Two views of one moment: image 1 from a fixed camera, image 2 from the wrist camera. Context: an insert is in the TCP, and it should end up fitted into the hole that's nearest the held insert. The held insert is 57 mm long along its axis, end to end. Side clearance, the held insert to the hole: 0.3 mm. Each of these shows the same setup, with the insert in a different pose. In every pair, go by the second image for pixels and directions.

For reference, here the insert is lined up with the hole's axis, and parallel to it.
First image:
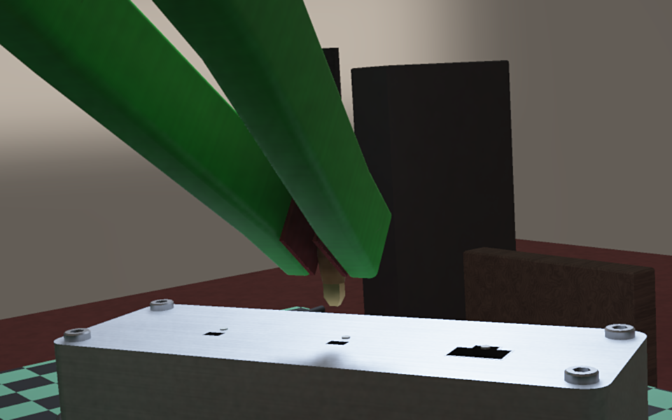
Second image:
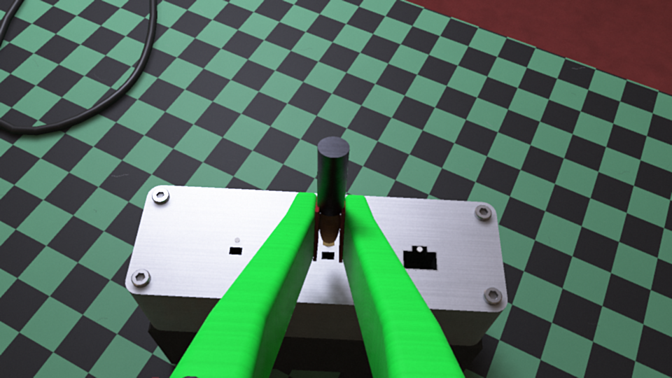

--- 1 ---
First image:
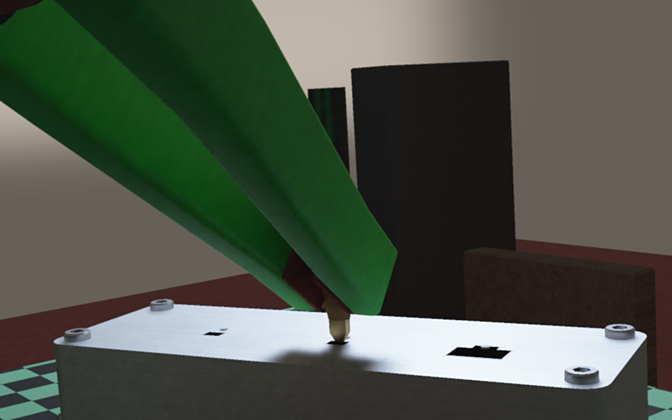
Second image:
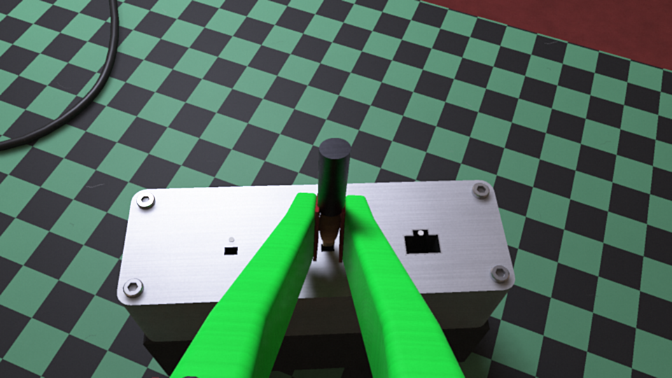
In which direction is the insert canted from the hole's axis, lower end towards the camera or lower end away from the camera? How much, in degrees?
0.5° away
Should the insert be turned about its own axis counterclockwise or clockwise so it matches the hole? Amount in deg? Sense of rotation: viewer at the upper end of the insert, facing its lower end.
3.2° clockwise
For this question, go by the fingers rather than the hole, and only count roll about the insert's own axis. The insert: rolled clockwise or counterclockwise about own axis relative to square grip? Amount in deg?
8.7° counterclockwise
